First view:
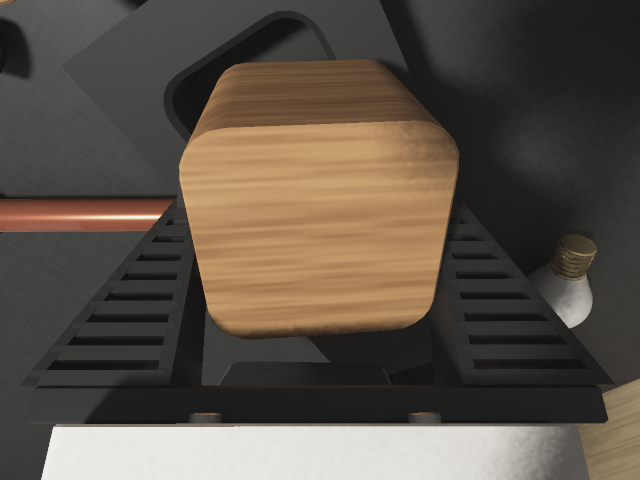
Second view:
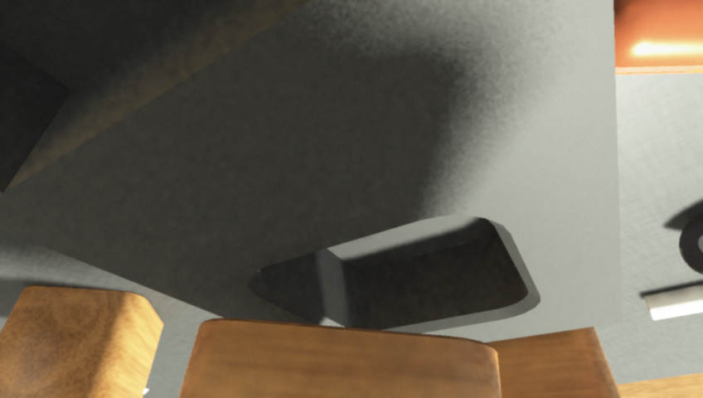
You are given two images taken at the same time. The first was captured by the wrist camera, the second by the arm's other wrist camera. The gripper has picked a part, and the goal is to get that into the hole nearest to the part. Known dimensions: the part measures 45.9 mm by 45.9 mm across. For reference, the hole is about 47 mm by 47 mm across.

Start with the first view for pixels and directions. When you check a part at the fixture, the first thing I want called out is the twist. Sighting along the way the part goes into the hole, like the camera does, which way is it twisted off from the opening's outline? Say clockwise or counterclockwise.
clockwise

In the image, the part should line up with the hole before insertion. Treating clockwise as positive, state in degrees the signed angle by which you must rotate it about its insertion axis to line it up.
-29.1°

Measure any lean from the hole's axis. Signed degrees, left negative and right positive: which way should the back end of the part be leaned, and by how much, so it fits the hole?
-4.3°

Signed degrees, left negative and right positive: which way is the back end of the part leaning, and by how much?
+4.3°

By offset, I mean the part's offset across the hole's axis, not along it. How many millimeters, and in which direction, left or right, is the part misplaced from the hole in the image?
11.0 mm, right

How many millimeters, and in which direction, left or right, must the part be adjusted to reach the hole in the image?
11.0 mm, left

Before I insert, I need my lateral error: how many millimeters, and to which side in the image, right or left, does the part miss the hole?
11.0 mm, right

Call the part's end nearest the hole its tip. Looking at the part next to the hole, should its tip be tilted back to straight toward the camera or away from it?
Its tip should be tilted back toward the camera.

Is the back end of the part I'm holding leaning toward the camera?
Yes.
